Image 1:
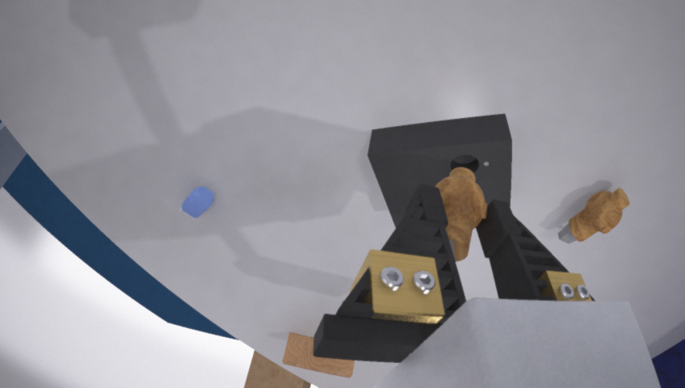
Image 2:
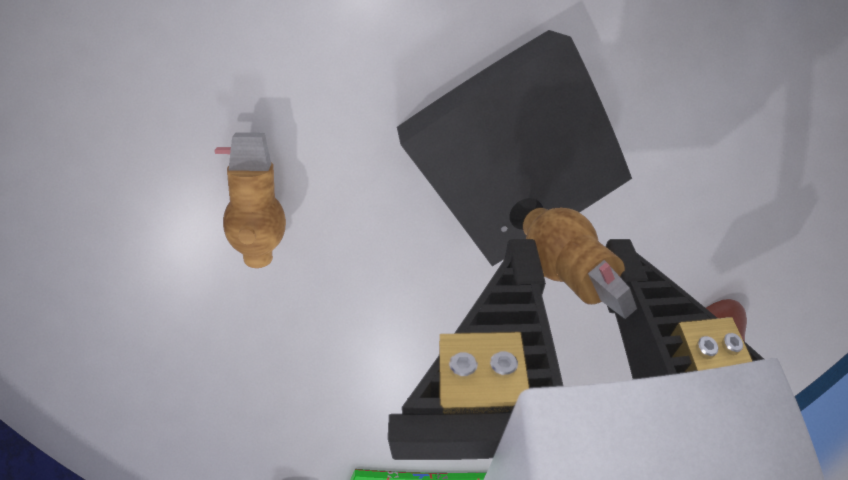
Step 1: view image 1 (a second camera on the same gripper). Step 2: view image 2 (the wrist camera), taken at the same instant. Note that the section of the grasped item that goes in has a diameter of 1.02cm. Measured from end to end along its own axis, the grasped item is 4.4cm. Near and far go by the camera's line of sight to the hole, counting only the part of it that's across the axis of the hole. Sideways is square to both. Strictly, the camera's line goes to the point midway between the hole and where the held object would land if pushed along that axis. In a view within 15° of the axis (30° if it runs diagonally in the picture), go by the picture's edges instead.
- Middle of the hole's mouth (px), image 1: (464, 165)
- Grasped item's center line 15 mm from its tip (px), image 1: (456, 206)
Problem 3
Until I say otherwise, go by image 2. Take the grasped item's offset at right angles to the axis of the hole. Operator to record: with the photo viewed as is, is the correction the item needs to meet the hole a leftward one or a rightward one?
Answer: Leftward
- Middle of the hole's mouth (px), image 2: (526, 214)
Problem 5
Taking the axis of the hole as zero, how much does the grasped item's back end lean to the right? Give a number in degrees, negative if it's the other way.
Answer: +11
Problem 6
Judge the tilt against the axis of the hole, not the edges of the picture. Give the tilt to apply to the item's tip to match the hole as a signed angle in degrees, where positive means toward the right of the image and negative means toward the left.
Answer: +11°
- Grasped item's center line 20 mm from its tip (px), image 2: (572, 254)
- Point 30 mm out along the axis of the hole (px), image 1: (468, 228)
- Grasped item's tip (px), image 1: (462, 176)
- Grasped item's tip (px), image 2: (536, 222)
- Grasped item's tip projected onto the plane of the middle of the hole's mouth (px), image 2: (530, 212)
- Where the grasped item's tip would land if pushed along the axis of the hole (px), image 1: (461, 165)
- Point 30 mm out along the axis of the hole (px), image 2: (562, 270)
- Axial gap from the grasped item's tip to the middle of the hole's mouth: 6.0 mm
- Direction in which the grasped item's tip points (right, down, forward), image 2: [-0.31, -0.46, 0.83]
